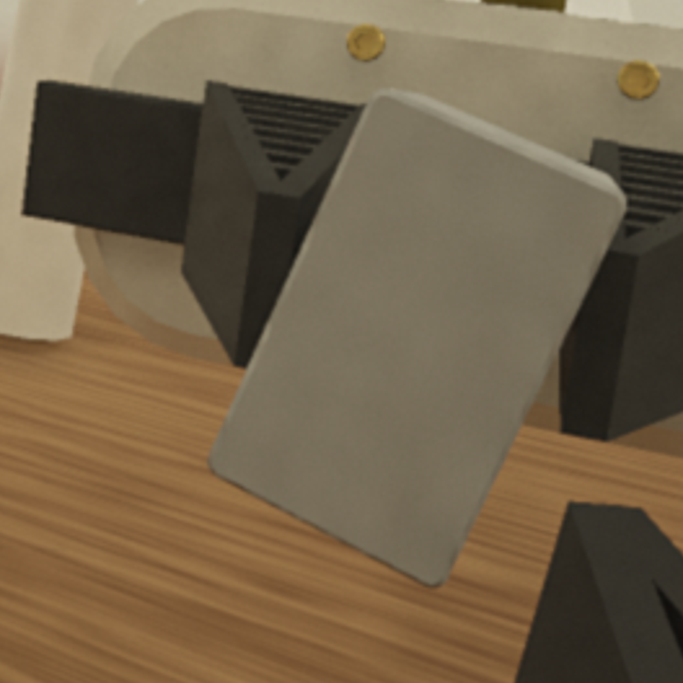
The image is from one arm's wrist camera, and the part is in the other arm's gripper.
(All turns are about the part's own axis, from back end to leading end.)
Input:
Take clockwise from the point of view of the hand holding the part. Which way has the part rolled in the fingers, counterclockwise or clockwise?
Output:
counterclockwise
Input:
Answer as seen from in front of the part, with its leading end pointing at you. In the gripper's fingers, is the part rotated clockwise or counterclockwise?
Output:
clockwise
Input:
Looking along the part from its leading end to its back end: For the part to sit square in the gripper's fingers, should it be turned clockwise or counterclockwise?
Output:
counterclockwise
